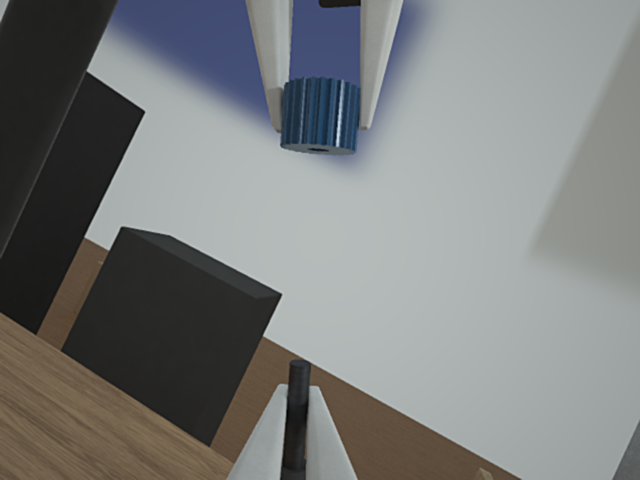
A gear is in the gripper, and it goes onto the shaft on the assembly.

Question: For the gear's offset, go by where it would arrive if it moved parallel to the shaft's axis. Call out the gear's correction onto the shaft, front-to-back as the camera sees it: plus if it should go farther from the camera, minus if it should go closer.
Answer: -6.9 mm
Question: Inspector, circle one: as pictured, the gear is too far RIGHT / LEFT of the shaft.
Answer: Right
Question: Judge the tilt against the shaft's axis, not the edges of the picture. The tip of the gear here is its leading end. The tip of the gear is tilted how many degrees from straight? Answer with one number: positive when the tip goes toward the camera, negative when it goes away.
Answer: -6°
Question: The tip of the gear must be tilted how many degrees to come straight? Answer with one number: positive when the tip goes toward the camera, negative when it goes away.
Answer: +6°
